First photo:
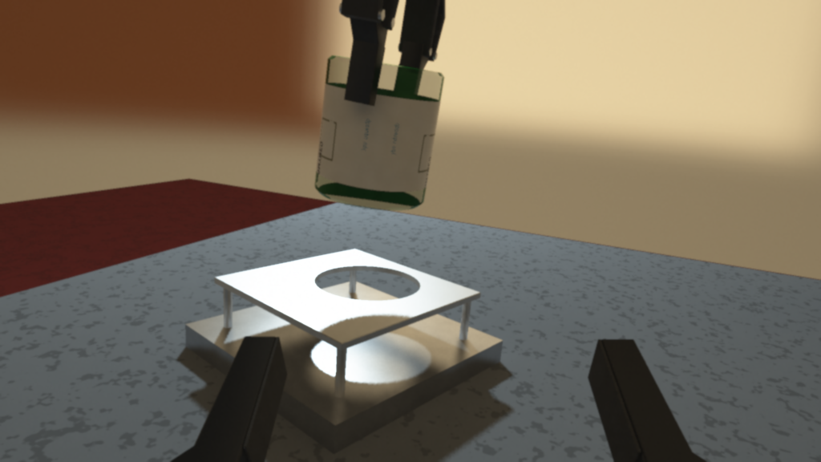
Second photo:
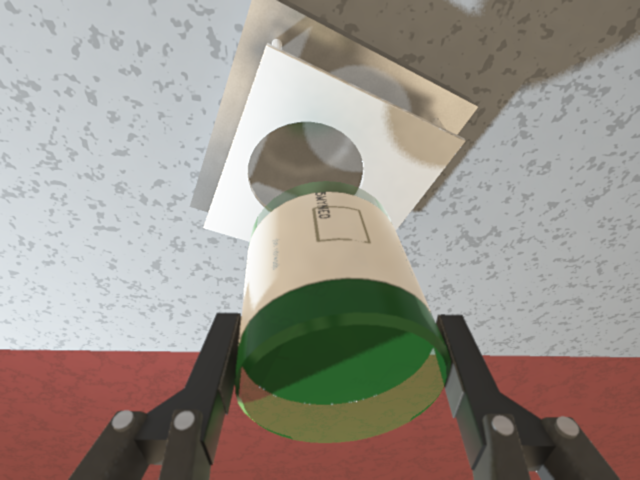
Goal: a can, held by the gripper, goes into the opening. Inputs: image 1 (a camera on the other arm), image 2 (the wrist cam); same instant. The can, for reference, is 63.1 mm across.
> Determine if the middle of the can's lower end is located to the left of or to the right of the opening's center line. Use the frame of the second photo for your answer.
Right
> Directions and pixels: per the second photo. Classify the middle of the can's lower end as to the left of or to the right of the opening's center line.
Right
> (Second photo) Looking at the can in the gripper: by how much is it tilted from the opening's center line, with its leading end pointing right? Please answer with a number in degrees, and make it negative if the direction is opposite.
-2
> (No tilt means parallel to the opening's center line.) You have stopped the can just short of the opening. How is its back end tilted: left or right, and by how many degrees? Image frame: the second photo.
Right, 2°
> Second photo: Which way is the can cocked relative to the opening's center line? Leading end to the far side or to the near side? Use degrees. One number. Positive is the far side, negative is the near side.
5
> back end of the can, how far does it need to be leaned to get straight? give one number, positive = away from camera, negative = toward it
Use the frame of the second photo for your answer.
+5°
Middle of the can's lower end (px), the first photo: [369, 195]
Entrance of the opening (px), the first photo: [367, 281]
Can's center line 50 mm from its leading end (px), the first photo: [381, 107]
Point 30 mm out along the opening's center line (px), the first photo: [370, 234]
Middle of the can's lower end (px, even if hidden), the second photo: [321, 242]
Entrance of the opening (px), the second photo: [306, 177]
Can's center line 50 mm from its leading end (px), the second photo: [335, 330]
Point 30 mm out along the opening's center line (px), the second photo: [307, 209]
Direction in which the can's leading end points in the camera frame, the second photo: [-0.09, -0.59, 0.80]
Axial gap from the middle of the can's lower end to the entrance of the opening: 54.3 mm
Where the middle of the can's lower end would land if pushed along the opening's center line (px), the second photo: [316, 177]
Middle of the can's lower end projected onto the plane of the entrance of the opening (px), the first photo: [364, 284]
